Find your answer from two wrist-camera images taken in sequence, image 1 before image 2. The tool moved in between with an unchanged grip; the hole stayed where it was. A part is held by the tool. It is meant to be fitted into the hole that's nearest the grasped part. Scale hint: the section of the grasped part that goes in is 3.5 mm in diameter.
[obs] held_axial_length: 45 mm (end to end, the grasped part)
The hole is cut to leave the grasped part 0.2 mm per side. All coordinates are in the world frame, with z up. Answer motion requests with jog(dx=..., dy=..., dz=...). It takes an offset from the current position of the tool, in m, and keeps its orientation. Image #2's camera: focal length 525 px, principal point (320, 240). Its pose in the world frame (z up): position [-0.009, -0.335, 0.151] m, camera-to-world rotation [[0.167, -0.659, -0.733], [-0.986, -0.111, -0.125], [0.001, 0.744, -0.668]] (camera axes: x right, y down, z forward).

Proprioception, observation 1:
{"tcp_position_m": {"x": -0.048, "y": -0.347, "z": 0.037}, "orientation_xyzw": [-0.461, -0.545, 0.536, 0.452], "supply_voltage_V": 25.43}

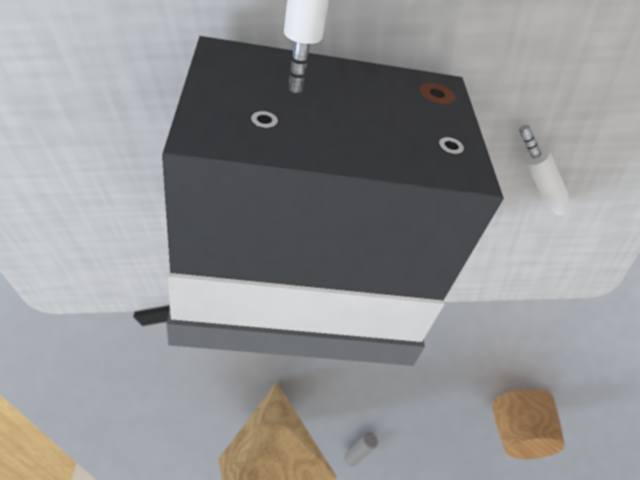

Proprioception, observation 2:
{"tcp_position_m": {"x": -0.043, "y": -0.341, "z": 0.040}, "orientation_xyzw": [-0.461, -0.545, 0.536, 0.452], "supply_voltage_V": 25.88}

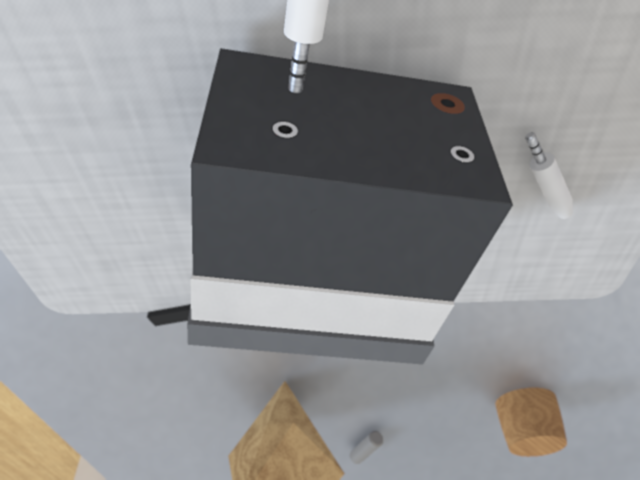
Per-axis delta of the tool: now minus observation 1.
{"x": 0.005, "y": 0.006, "z": 0.003}
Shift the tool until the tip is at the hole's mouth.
jog(dx=-0.011, dy=0.001, dz=0.000)
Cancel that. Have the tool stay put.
jog(dx=0.000, dy=0.000, dz=0.000)
